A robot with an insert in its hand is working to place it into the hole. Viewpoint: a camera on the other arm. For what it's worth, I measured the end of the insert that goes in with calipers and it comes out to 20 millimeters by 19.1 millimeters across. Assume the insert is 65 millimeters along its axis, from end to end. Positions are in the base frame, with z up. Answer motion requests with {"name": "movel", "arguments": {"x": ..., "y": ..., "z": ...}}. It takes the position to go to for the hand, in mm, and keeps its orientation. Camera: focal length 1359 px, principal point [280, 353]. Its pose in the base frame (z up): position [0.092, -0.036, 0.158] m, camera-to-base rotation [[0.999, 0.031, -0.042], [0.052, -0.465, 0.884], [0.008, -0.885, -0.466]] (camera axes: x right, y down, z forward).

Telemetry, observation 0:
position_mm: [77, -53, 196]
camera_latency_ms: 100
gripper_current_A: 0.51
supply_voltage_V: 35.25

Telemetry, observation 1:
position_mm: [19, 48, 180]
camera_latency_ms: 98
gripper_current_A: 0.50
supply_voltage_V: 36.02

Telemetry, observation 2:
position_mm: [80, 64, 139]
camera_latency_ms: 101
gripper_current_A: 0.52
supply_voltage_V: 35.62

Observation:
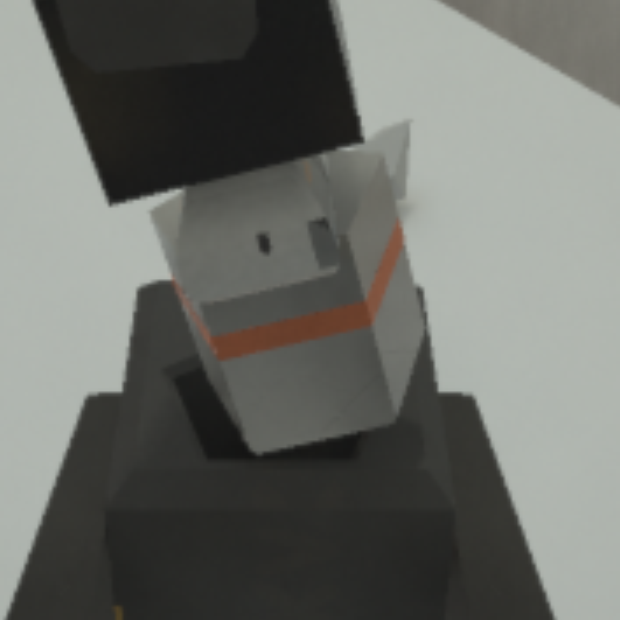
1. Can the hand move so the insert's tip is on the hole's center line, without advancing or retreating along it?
{"name": "movel", "arguments": {"x": 76, "y": 69, "z": 140}}
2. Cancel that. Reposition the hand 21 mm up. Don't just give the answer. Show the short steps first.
Now at [80, 64, 139]
Move by [0, 0, 21]
x: 80 + 0 = 80
y: 64 + 0 = 64
z: 139 + 21 = 160
So: {"name": "movel", "arguments": {"x": 80, "y": 64, "z": 160}}
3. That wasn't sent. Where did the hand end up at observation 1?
[19, 48, 180]
